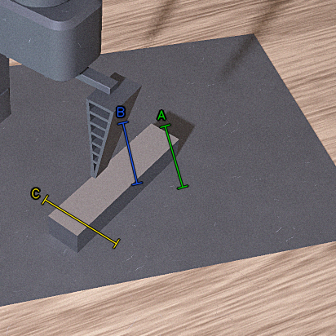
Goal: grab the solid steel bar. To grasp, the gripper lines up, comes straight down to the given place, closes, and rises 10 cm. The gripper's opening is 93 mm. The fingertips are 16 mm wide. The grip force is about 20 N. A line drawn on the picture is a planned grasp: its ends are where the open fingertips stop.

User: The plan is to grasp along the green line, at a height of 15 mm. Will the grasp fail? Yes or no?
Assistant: Yes
